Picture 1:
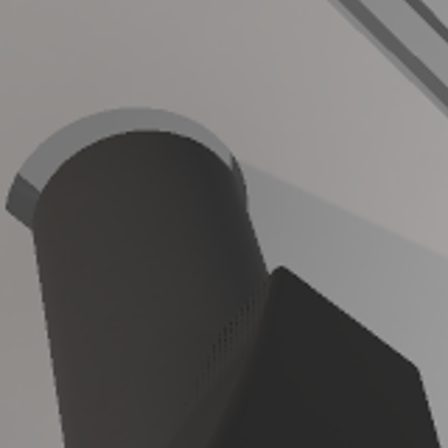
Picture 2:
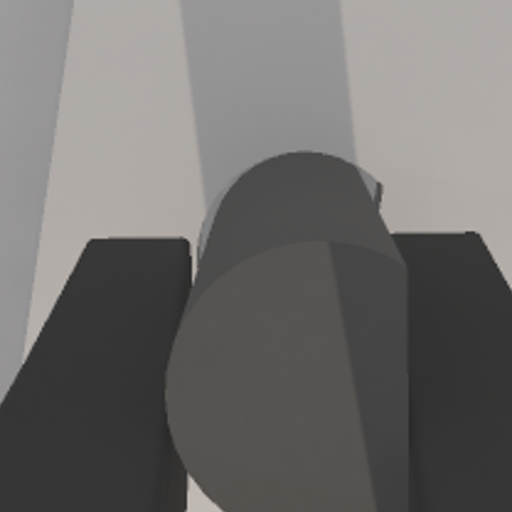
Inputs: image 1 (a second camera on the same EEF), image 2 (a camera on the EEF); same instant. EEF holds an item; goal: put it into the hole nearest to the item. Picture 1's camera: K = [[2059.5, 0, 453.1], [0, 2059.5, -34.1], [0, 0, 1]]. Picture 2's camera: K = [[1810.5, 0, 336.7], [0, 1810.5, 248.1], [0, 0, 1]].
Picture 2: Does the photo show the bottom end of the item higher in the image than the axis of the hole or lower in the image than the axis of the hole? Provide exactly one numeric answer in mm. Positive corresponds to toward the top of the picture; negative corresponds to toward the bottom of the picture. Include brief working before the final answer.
Leading end at [304, 245], hole at [304, 258]
Gap along the axis ≈ 0.2 mm
Pushed straight in, it lands at [304, 245]
Its miss has a component of 13.2 px toward the top of the picture
Scale that way ≈ 14.25 px/mm
Offset = 13.2 / 14.25 = 0.9 mm
Answer: 0.9

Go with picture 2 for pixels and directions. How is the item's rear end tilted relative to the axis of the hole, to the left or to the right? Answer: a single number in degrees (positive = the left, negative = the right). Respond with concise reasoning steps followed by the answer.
Leading end at [304, 245]
30 mm back along its center line: [312, 317]
If it were straight, that would be at [317, 317]
The difference has a component of 5.0 px to the left
At about 18.86 px/mm, that's 5.0 / 18.86 = 0.3 mm
Its rear end leans asin(0.3 / 30) = 1° that way, so its leading end points to the right
Answer: 1

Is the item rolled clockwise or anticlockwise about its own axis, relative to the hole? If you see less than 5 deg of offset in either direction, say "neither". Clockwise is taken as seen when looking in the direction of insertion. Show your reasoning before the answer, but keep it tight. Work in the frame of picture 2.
Across its leading end, its midline runs from [230, 246] to [378, 244]
Matched to the hole, that would run from [231, 234] to [377, 256]
So it's rolled about 10° anticlockwise
Answer: Anticlockwise
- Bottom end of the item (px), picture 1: [139, 224]
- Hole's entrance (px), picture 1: [127, 215]
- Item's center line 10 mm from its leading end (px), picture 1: [160, 312]
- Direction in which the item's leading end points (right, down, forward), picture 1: [-0.26, -0.40, 0.88]
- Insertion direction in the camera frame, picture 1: [-0.25, -0.40, 0.88]
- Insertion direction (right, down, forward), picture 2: [-0.04, -0.13, 0.99]
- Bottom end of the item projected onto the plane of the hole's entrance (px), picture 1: [139, 222]
